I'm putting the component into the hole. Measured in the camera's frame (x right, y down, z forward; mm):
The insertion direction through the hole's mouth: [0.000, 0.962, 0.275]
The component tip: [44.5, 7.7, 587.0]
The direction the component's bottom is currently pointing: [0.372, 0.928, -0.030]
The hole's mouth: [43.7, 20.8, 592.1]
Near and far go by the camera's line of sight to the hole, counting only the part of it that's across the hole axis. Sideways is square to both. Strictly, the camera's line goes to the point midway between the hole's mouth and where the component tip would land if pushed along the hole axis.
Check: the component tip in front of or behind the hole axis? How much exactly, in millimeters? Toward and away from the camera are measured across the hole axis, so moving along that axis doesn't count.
1.2 mm in front

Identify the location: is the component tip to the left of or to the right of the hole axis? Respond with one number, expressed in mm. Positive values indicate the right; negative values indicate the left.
+0.8

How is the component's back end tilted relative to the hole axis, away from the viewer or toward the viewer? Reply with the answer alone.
away

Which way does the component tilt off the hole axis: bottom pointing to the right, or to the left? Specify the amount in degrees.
23° right
